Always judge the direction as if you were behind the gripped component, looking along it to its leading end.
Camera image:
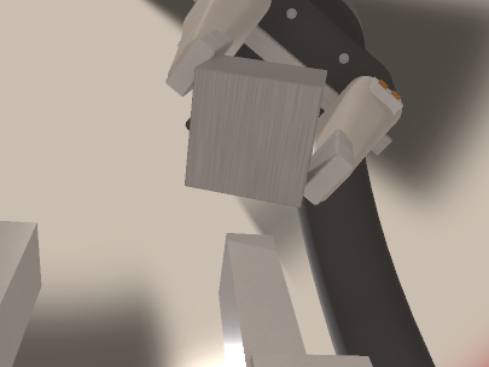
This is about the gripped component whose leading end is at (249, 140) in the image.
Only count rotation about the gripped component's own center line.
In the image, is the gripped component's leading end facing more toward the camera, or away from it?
Toward

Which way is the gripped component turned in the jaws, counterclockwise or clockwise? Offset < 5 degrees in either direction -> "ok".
Clockwise
